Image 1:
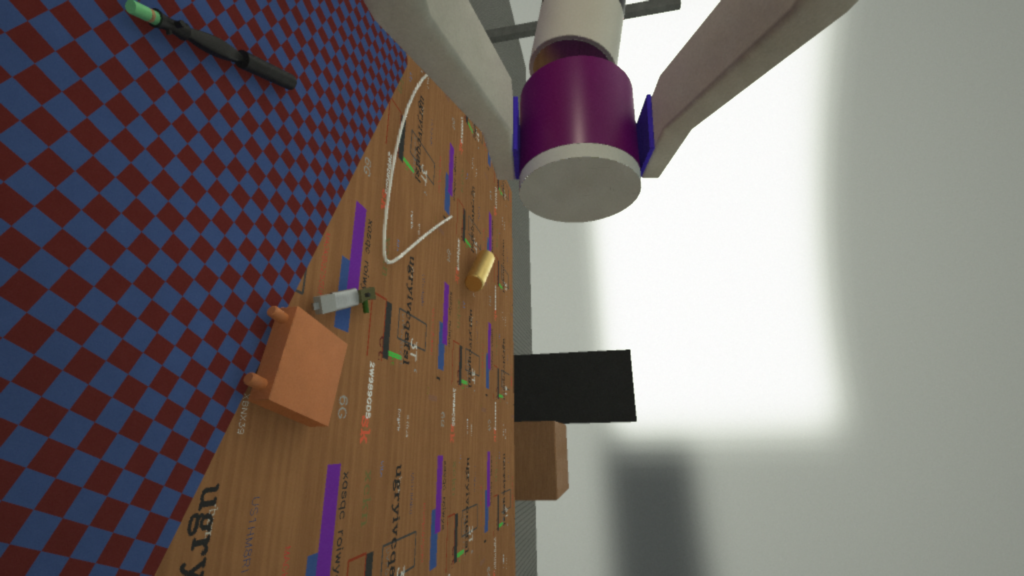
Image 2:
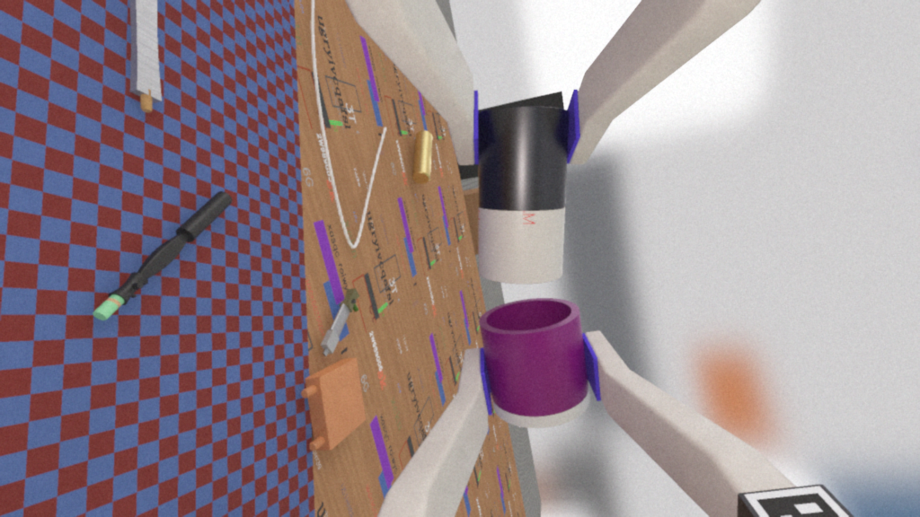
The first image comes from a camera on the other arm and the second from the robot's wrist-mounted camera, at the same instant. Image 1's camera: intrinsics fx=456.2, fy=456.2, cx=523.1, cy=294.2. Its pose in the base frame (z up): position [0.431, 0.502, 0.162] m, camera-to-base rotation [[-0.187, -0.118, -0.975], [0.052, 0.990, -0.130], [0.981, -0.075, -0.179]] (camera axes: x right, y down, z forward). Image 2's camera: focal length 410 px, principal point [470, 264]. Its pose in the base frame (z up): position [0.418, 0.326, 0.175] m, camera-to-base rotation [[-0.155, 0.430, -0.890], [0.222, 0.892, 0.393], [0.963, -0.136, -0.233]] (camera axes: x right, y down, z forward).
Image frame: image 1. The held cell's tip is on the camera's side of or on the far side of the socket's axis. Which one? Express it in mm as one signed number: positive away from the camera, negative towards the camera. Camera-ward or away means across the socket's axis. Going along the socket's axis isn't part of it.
3.2

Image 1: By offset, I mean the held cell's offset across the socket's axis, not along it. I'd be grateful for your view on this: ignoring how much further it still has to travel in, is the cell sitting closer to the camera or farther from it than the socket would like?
farther

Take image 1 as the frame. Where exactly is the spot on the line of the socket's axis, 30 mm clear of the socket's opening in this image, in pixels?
[573, 37]

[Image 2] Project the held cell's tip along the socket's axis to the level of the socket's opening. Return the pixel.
[525, 311]

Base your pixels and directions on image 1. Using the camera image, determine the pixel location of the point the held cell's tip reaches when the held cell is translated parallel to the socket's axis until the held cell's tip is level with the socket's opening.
[573, 108]

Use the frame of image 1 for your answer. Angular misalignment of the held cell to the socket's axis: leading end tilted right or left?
left

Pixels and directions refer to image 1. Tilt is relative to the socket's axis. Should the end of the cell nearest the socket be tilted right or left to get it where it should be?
right

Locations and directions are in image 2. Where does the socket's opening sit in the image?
[528, 314]

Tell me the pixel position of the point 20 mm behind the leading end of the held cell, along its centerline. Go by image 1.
[578, 32]

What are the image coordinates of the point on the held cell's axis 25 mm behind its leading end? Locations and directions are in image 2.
[521, 210]

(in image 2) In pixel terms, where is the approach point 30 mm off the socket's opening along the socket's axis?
[517, 240]

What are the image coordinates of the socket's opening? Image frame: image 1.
[576, 101]

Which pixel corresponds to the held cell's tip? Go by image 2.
[519, 273]

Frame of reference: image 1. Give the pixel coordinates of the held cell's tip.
[572, 73]

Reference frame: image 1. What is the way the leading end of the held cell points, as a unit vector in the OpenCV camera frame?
[-0.17, 0.94, -0.31]

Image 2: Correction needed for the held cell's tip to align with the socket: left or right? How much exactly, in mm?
0.9 mm right

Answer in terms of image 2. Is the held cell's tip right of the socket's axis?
no
